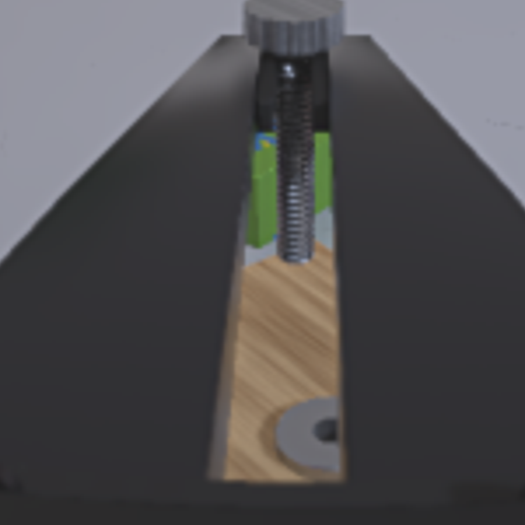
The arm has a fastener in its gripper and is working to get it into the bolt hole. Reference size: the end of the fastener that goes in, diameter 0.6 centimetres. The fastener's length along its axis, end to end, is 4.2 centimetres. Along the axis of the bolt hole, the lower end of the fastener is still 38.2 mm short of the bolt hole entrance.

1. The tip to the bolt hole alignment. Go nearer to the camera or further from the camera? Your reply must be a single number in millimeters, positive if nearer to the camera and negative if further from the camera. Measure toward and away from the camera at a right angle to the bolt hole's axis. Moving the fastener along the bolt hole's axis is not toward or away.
-0.7
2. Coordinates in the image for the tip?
(295, 255)
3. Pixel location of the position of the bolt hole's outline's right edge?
(352, 430)
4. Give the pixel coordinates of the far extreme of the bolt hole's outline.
(332, 417)
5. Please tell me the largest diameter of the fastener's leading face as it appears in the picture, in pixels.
37
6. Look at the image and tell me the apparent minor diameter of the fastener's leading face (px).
20
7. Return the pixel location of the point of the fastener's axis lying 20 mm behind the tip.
(294, 143)
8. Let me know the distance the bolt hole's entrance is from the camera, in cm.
19.7 cm
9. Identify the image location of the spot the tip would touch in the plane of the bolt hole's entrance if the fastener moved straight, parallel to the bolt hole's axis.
(297, 432)
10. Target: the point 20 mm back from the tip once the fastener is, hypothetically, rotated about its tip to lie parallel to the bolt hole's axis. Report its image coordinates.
(294, 143)
